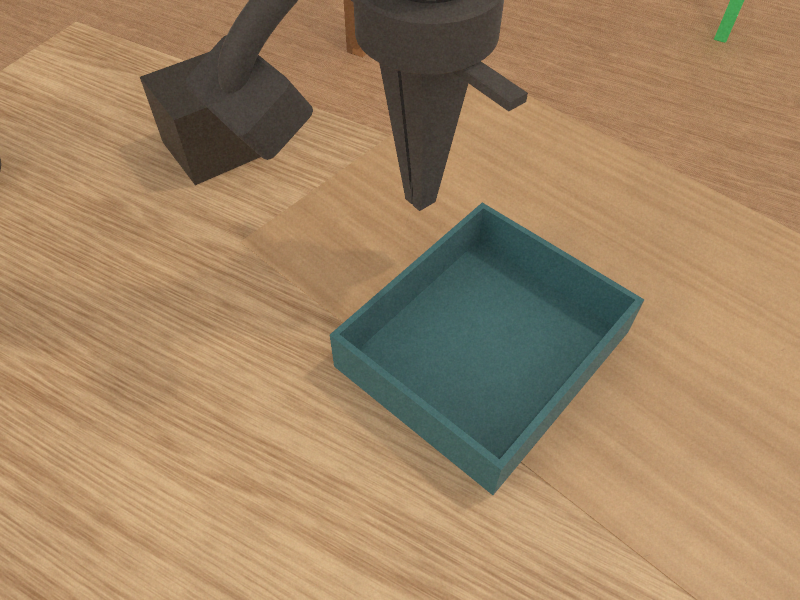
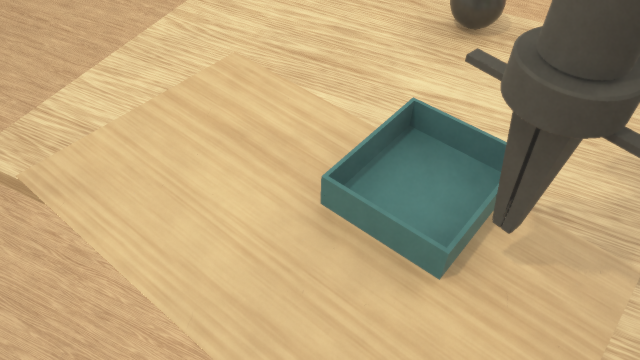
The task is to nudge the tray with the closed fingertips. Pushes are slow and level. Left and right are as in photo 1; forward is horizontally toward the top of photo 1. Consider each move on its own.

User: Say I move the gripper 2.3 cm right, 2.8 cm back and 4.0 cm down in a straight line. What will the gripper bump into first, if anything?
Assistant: The tray

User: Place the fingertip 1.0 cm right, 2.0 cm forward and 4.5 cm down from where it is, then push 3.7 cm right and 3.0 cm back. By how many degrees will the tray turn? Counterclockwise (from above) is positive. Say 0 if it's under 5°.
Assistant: -13

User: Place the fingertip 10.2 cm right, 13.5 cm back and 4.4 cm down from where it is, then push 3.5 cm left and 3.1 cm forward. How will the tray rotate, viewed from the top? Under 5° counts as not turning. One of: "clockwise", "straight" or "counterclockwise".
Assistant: straight
